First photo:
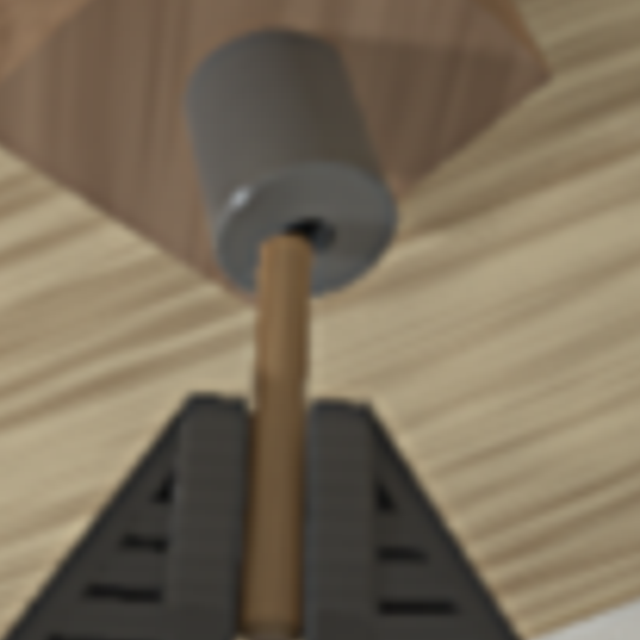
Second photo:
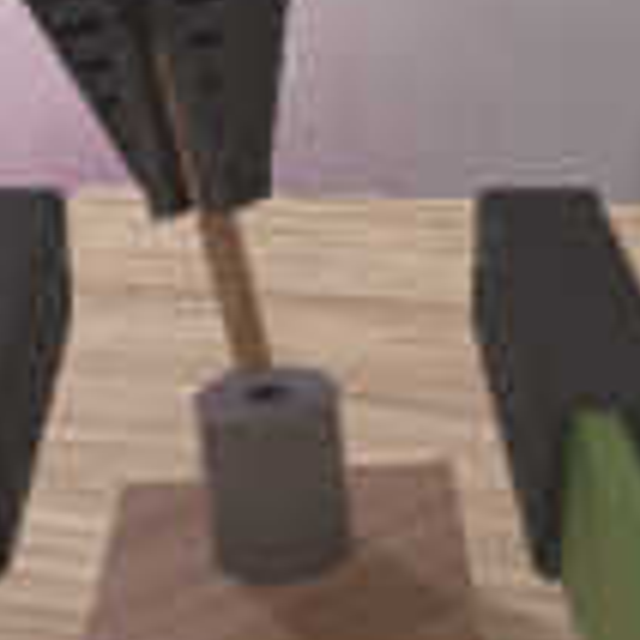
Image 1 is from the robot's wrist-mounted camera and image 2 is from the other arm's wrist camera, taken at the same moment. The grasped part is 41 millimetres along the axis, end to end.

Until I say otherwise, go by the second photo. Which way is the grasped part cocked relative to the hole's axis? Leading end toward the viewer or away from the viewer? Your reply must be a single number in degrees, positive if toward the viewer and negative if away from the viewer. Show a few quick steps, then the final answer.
If it were straight, the grasped part would be seen about 68° from end-on
It's seen about 79° from end-on
Its tail end leans 79 - 68 = 11° away from the viewer, so its leading end points toward the viewer
Final answer: 11
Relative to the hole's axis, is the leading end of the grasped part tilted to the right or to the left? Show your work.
Leading end at x=255, y=371
10 mm back along its center line: x=235, y=290
If it were straight, that would be at x=246, y=292
The difference has a component of 11.3 px to the left
At about 8.47 px/mm, that's 11.3 / 8.47 = 1.3 mm
Its tail end leans asin(1.3 / 10) = 7° that way, so its leading end points to the right
Final answer: Right
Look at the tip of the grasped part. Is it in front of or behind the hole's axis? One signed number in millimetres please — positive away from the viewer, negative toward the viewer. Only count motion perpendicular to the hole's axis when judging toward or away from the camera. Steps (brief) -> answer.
The second photo: leading end at x=255, y=371, hole at x=266, y=392
The first photo: leading end at x=286, y=248, hole at x=308, y=237
Let g be the gap along the axis, d the offset away from the second photo's camera, and s the offset to the right in the second photo
s ≈ -1.0 mm
In the second photo it looks 2.7 mm out along the axis: 0.92 g + 0.38 d = 2.7
In the first photo it looks 0.4 mm out along the axis: 0.71 g - 0.58 d - 0.39 s = 0.4
Solving: g = 2.0 mm, d = 2.4 mm
Final answer: 2.4
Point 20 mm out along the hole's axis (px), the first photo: x=356, y=403
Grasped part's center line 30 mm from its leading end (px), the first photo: x=274, y=519
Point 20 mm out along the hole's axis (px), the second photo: x=249, y=231
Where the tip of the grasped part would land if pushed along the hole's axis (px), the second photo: x=256, y=386
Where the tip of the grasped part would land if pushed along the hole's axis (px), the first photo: x=282, y=234
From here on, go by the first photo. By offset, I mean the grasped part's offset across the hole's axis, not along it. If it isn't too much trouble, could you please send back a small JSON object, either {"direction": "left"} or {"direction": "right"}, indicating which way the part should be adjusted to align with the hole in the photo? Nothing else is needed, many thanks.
{"direction": "right"}
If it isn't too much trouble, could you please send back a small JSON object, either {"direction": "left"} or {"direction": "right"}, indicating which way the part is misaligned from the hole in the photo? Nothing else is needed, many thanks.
{"direction": "left"}
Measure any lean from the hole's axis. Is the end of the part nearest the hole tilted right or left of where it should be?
right
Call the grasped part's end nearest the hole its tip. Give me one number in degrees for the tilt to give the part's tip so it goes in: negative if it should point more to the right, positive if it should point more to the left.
+12°
